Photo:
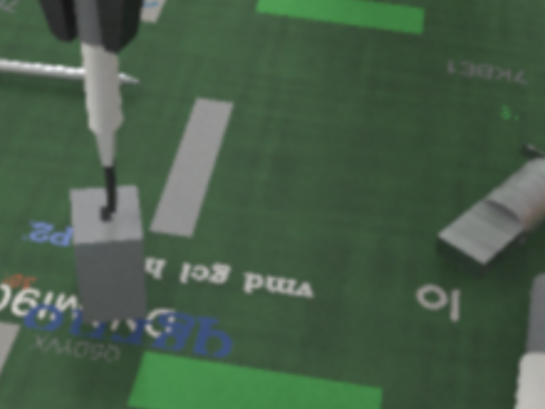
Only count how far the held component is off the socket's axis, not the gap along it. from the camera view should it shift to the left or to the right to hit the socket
to the left
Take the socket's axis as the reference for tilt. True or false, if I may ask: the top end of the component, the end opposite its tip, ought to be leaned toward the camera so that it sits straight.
True
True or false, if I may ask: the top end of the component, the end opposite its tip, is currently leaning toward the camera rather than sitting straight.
False
